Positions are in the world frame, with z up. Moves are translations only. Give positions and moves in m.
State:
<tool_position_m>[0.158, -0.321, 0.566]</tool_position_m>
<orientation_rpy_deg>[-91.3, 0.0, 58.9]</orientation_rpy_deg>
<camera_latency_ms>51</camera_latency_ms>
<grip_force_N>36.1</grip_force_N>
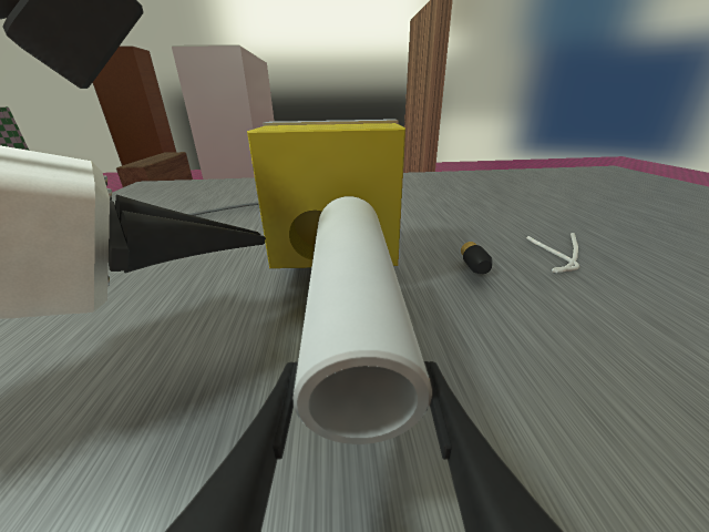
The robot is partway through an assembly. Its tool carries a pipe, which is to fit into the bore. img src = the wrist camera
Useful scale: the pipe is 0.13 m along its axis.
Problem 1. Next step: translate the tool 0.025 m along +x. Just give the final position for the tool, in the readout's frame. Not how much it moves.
[0.183, -0.321, 0.566]
